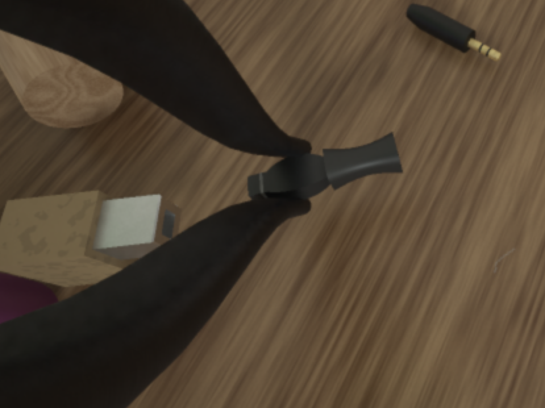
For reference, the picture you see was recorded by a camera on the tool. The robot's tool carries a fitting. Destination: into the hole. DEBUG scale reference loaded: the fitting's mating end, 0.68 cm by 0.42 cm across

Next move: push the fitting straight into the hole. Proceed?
Not yet. Swing the fitting's back end 8° toward the bottom of the picture and 3° nearer to the camera, pivoting on its tip. Twist it 5° anticlockwise, as seen from its back end. Shift the fitting 7.1 mm toward the bottom of the picture and 4.7 mm further from the camera. Then slide it straight in.
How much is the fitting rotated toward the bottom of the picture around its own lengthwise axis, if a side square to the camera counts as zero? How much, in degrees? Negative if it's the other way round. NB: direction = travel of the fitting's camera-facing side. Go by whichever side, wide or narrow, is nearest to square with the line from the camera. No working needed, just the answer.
-33
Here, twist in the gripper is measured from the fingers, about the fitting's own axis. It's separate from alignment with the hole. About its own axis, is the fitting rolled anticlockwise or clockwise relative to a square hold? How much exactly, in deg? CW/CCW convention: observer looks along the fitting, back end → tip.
30° clockwise
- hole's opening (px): (168, 224)
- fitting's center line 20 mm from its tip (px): (320, 171)
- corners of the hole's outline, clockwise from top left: (165, 208), (175, 214), (171, 239), (161, 234)
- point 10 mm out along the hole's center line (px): (204, 220)
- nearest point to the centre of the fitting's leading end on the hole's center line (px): (259, 213)
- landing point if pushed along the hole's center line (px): (156, 200)
